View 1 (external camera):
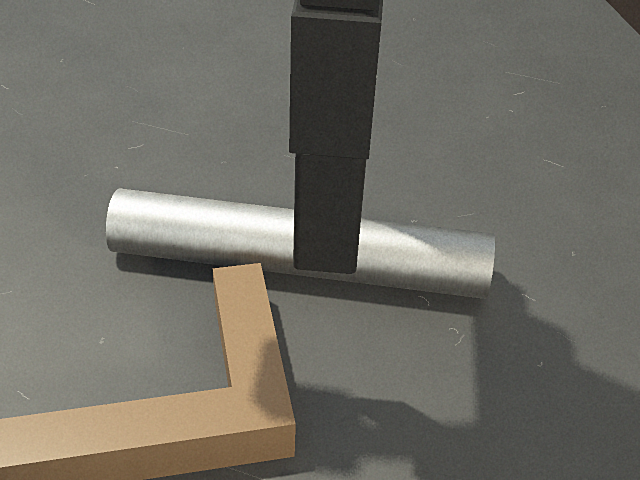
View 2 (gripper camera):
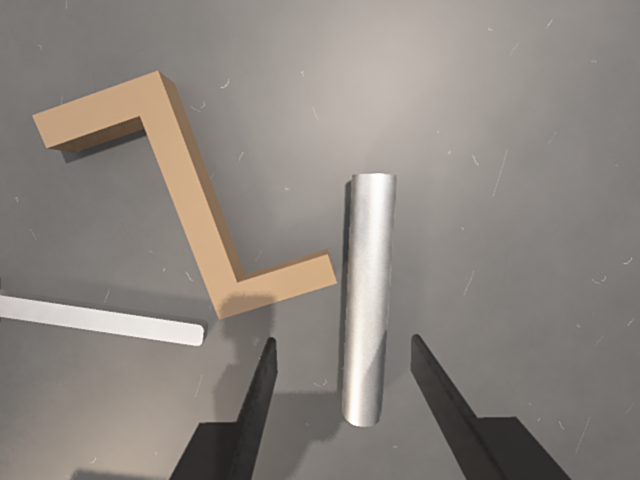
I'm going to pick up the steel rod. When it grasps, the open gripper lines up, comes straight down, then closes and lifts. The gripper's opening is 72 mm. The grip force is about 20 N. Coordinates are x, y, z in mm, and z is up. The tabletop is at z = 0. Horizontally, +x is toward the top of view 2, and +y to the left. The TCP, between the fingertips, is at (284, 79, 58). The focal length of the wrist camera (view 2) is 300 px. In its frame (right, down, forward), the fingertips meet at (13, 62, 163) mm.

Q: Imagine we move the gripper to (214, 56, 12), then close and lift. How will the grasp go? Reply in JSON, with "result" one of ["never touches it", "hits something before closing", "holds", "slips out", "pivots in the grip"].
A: {"result": "pivots in the grip"}

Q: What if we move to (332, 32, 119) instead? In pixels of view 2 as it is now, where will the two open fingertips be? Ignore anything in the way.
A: (391, 317) and (618, 312)
